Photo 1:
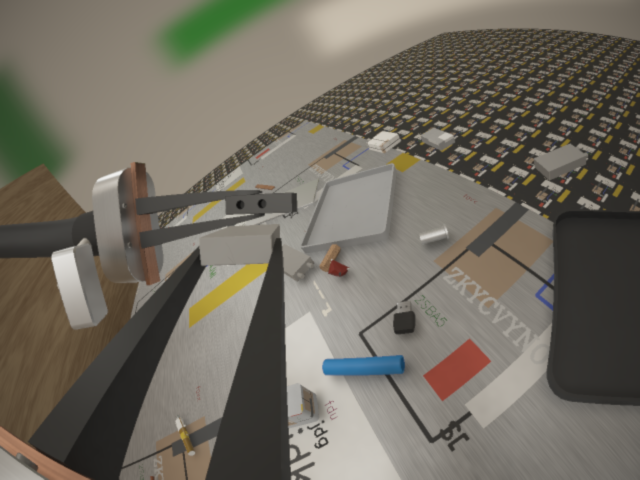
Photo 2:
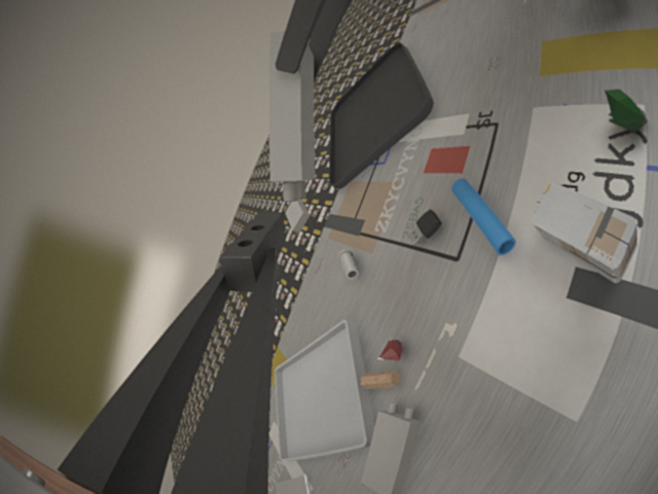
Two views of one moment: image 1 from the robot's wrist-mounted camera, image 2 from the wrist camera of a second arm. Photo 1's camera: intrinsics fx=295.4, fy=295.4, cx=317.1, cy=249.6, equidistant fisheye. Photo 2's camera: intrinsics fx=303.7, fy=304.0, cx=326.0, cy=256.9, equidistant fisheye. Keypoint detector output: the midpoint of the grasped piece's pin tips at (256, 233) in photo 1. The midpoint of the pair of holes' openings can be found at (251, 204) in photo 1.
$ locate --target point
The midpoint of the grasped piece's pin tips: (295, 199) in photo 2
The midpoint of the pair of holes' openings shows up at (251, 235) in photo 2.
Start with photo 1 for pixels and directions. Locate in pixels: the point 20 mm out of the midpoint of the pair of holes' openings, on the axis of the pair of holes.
(239, 204)

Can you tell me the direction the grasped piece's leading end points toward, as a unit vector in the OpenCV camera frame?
[-0.07, -0.16, 0.98]

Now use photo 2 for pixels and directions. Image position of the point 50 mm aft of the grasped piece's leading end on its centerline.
(293, 86)

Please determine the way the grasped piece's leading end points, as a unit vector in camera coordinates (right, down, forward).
[0.01, 0.96, 0.27]

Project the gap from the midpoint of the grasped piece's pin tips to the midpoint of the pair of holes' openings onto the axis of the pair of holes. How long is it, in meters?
0.013 m

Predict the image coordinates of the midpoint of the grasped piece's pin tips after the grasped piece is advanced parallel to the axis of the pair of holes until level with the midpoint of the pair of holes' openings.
(298, 227)

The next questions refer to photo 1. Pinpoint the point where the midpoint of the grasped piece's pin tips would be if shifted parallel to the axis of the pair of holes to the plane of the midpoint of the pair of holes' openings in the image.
(263, 231)

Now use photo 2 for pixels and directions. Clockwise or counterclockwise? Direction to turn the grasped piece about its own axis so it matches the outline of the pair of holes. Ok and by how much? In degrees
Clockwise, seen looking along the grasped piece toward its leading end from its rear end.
0°

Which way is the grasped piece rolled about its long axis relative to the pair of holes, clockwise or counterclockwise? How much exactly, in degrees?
0°

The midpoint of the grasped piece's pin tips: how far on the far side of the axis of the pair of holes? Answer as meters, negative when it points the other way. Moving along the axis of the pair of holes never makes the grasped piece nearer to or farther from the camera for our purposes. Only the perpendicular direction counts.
0.002

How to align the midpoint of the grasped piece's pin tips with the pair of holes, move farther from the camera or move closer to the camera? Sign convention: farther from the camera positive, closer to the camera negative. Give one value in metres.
-0.002

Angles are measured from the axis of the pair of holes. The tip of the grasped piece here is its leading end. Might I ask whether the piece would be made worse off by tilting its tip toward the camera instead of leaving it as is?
Yes

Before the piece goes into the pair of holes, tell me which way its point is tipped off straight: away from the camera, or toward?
Toward

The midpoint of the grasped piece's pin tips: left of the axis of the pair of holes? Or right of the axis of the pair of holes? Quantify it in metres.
right, 0.021 m

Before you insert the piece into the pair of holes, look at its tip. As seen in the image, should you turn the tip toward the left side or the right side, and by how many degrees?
The right side, 5 degrees

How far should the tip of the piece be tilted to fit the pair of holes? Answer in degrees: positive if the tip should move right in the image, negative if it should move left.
+5°
